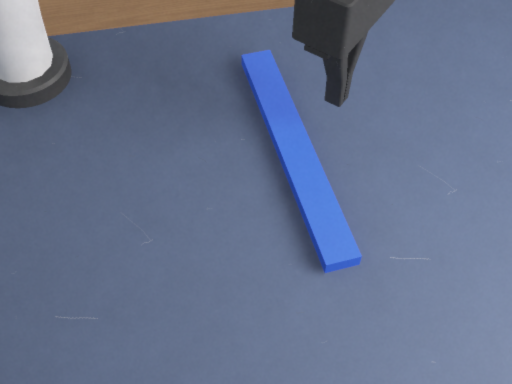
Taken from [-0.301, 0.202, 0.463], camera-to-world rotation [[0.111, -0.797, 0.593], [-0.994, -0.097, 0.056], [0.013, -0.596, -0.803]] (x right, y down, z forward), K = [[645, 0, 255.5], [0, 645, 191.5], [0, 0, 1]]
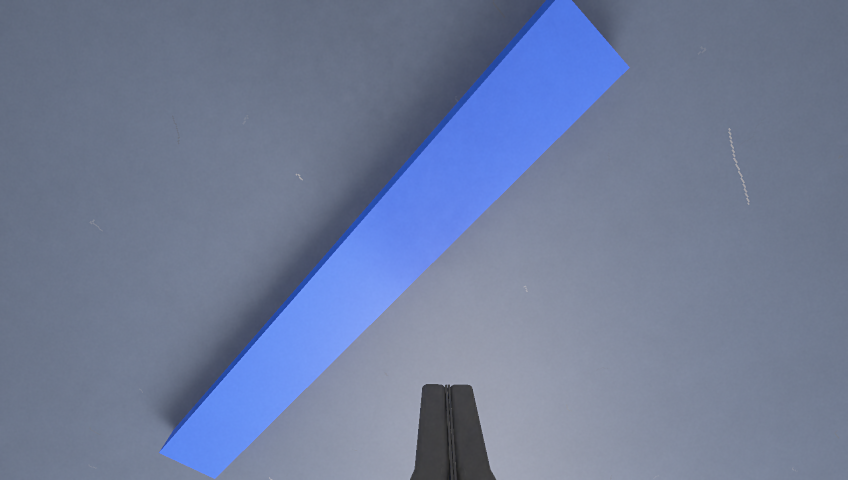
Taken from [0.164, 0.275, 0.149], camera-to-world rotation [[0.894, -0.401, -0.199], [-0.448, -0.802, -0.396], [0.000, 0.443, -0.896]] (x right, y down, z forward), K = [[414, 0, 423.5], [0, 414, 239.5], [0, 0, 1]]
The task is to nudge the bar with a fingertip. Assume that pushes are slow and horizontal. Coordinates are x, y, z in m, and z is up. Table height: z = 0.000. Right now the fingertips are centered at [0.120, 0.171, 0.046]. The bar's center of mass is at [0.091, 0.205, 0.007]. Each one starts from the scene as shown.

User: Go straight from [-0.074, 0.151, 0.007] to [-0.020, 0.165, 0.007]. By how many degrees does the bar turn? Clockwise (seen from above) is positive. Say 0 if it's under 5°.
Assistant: 0

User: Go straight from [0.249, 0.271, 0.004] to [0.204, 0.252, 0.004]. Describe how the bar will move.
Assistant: It slides along with almost no turn.

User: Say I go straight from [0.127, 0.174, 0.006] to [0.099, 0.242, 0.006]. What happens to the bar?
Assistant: It slides, and turns counterclockwise by about 25° (seen from above).

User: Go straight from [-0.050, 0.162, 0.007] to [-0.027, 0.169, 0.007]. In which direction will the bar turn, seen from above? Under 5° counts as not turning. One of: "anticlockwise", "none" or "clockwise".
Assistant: none
